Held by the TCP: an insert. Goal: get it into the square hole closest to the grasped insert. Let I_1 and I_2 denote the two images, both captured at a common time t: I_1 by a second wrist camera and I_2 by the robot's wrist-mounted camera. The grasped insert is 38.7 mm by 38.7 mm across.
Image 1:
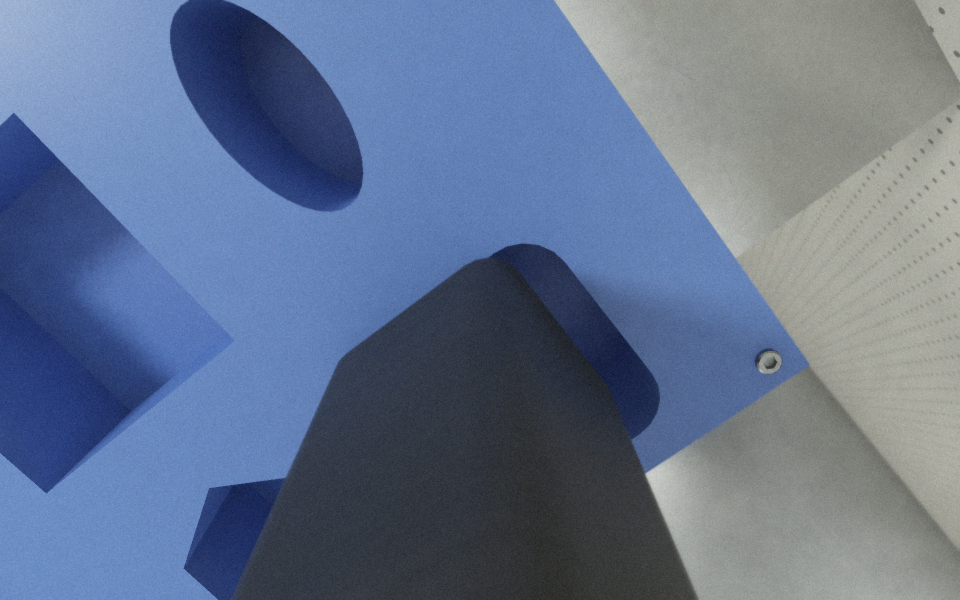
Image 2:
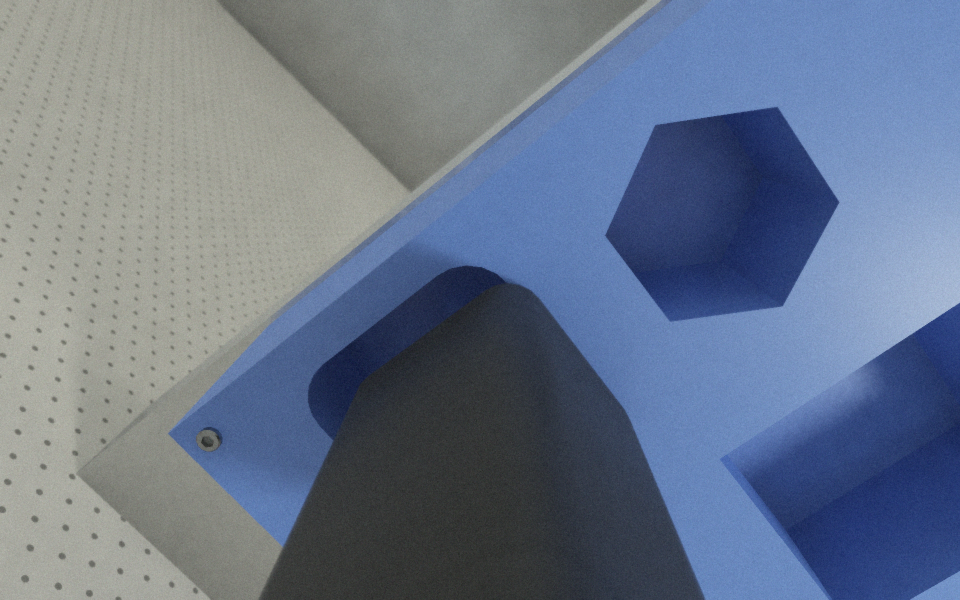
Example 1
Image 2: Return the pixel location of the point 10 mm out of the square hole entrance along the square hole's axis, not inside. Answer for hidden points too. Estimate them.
(454, 437)
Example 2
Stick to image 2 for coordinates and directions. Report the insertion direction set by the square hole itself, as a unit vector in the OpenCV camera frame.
[0.01, -0.29, 0.96]
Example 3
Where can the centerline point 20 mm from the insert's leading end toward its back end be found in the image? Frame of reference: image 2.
(493, 475)
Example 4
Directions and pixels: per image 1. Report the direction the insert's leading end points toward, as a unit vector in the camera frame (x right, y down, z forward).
[-0.02, -0.32, 0.95]
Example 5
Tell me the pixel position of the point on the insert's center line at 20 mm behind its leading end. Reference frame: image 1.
(474, 452)
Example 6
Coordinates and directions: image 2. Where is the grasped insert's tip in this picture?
(493, 416)
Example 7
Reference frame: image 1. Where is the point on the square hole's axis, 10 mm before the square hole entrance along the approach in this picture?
(513, 416)
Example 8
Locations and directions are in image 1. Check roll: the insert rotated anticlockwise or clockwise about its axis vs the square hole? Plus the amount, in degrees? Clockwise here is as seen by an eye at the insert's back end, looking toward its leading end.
Clockwise, 1°
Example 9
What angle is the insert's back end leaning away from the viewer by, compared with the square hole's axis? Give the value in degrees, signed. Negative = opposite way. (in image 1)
1
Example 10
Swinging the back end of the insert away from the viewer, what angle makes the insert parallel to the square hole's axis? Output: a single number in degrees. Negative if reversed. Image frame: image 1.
-1
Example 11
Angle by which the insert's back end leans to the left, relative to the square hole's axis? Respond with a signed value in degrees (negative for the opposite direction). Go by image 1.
0
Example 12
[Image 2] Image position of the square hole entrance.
(457, 410)
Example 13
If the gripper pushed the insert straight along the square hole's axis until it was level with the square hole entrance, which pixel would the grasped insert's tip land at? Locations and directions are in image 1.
(474, 388)
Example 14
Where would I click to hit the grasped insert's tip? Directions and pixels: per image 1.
(474, 392)
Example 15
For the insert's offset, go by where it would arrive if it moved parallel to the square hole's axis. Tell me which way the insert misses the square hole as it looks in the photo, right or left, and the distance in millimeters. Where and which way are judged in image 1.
Left, 6 millimeters
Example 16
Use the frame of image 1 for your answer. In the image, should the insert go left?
No
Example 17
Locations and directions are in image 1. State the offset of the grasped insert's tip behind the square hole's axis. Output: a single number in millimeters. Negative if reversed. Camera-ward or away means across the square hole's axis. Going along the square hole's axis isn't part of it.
-1
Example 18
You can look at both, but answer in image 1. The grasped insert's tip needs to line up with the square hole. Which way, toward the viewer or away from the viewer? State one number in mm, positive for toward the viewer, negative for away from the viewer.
-1
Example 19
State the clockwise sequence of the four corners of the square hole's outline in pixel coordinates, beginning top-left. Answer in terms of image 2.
(287, 392), (476, 245), (625, 428), (440, 554)
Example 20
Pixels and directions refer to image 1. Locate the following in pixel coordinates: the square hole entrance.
(510, 390)
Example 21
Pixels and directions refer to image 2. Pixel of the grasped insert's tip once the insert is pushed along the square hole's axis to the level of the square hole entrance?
(493, 412)
